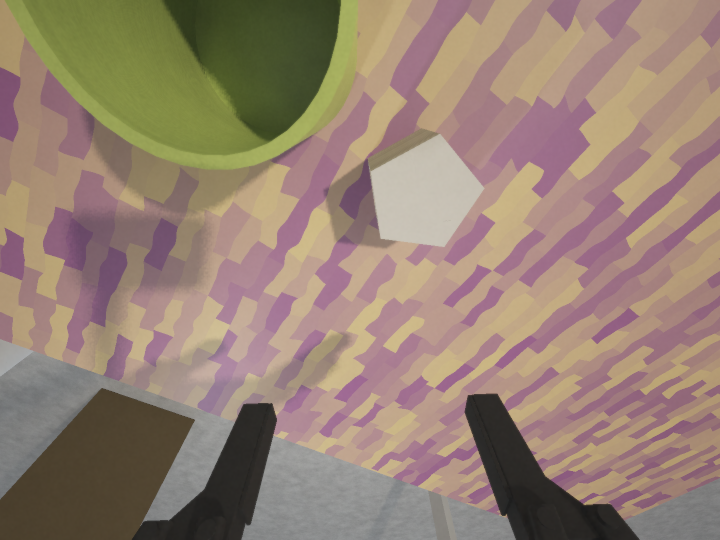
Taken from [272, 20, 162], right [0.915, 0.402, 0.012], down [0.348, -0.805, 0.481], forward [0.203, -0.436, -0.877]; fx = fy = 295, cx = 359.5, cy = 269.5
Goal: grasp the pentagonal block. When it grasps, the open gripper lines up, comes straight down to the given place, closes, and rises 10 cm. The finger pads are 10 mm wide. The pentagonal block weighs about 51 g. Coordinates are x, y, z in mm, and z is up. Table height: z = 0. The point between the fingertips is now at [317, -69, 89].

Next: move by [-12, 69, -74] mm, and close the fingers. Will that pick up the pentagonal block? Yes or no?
Yes

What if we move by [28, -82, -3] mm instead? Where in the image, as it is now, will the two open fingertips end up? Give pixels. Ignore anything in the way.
[284, 511] and [421, 506]

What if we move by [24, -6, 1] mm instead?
[329, 436] and [509, 429]

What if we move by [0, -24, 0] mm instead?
[258, 446] and [432, 439]
